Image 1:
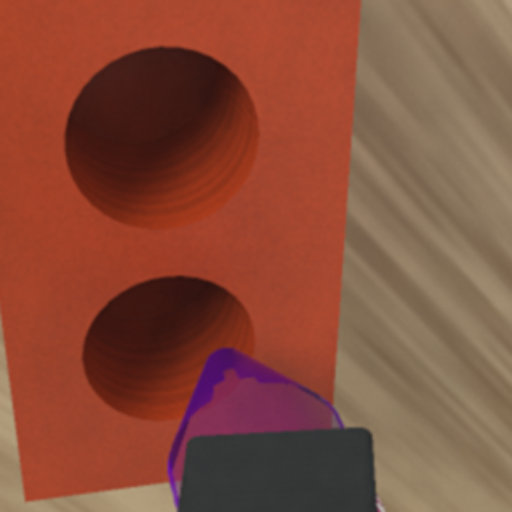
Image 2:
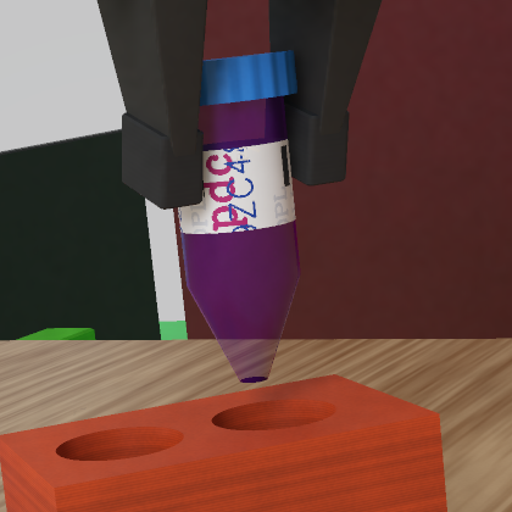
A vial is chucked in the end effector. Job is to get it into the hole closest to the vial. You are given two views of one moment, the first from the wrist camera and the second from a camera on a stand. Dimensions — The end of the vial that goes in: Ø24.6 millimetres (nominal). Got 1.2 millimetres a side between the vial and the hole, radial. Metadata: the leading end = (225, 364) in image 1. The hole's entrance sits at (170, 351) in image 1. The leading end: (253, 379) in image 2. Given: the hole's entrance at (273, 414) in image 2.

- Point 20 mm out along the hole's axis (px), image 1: (192, 430)
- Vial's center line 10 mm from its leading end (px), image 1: (239, 404)
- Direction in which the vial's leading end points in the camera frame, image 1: [-0.23, -0.54, 0.81]
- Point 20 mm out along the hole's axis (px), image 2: (264, 322)
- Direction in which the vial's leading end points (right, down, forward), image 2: [0.11, 0.98, 0.18]
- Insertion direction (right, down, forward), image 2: [0.11, 0.98, 0.18]
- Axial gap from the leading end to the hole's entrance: 6.6 mm
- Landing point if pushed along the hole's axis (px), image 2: (256, 409)
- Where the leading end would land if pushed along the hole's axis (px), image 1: (216, 340)
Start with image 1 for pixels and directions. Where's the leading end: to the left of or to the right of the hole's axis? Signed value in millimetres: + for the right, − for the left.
+7.4
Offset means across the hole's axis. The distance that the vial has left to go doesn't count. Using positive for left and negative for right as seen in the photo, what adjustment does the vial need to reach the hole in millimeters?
+7.4 mm
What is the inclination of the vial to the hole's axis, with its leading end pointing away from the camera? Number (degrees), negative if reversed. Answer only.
0
